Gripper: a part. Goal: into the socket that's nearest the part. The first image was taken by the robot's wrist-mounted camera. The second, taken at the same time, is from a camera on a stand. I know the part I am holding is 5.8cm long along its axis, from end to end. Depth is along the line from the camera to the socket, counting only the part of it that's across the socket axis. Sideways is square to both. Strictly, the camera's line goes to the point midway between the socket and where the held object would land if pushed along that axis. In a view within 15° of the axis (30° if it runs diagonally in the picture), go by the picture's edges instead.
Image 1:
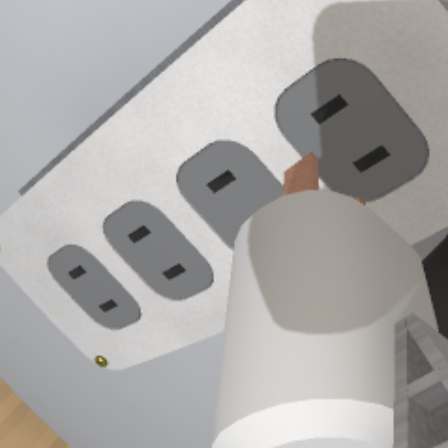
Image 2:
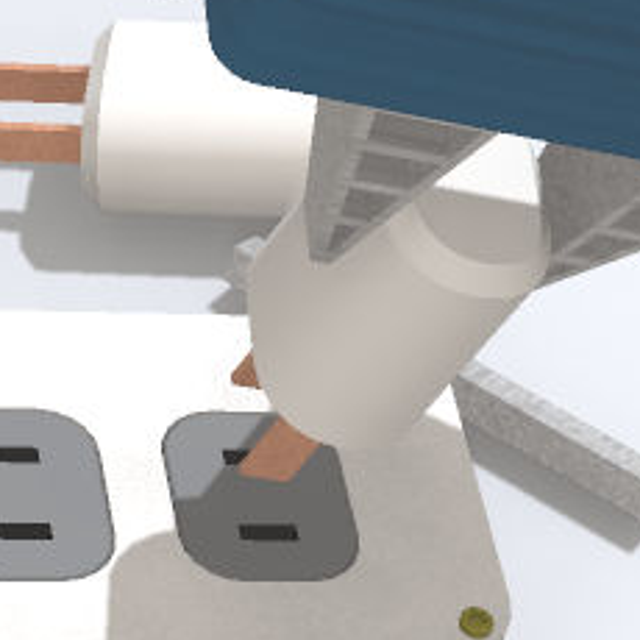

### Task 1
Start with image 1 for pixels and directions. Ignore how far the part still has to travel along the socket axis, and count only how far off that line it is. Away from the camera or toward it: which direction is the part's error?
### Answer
Away from the camera.
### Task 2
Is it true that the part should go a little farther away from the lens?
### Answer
No
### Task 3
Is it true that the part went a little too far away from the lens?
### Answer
Yes
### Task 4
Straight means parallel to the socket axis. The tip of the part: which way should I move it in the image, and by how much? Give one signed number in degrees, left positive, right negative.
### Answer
-17°
